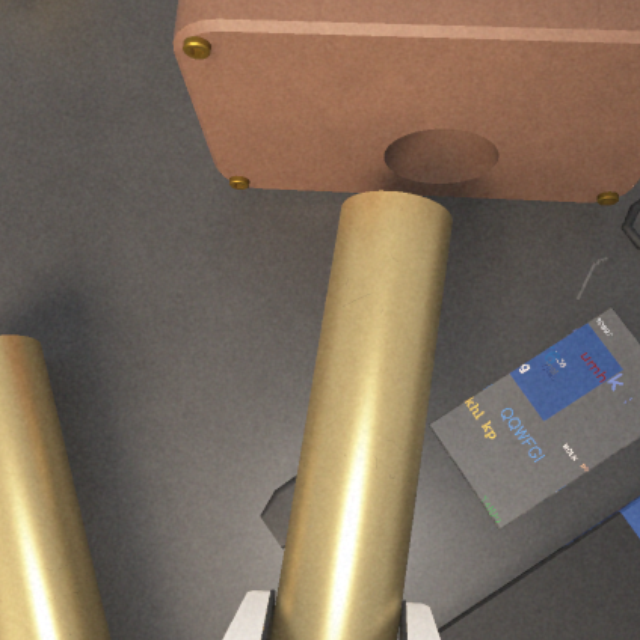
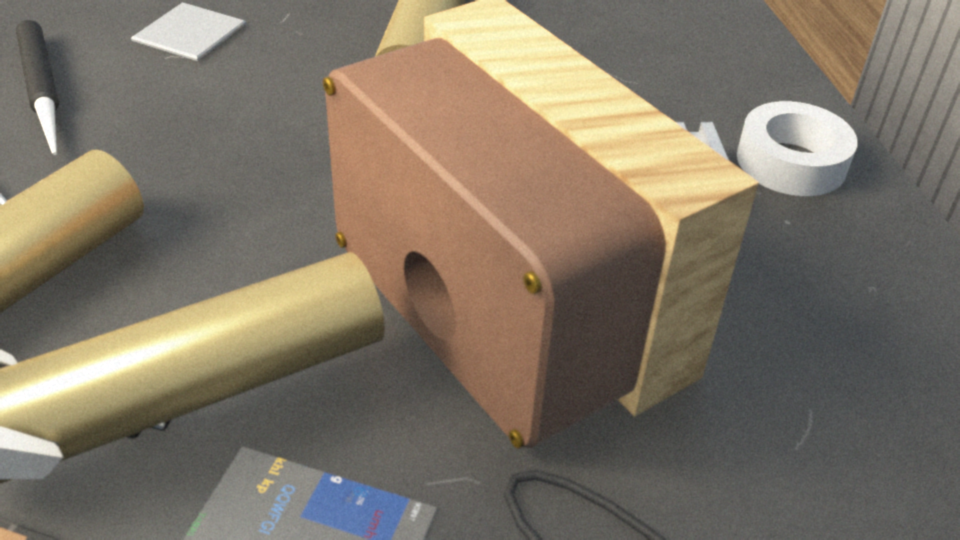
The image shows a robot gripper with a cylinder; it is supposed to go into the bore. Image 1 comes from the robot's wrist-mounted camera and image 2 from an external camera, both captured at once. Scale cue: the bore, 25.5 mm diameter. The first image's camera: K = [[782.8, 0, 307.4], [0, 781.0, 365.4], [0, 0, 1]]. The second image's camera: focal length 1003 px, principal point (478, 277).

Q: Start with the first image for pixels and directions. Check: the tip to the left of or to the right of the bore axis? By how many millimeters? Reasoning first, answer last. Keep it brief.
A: Tip at (396, 216), bore at (440, 158)
Gap along the axis ≈ 14.4 mm
Pushed straight in, it lands at (399, 157)
Its miss has a component of 41.2 px to the left
Scale that way ≈ 4.47 px/mm
Offset = 41.2 / 4.47 = 9.2 mm
Final answer: left, 9.2 mm

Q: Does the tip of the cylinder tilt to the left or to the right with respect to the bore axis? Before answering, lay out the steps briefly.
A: Tip at (396, 216)
50 mm back along its center line: (363, 436)
If it were straight, that would be at (384, 439)
The difference has a component of 21.4 px to the left
At about 4.81 px/mm, that's 21.4 / 4.81 = 4.4 mm
Its rear end leans asin(4.4 / 50) = 5° that way, so its tip points to the right
Final answer: right

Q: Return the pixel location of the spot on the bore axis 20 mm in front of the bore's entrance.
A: (437, 241)

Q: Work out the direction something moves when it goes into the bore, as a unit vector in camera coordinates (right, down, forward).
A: [0.07, -0.97, 0.22]

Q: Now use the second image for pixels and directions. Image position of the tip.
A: (364, 296)

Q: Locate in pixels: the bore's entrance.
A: (429, 295)

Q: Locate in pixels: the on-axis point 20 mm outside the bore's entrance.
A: (363, 325)

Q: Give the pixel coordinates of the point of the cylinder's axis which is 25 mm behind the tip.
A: (274, 328)

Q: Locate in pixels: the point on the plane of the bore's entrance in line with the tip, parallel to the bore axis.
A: (410, 276)

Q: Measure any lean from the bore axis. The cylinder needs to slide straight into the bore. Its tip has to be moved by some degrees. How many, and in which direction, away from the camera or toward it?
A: 3 degrees, away from the camera.

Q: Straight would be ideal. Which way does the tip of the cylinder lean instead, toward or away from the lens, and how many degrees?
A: Toward the lens, 3°
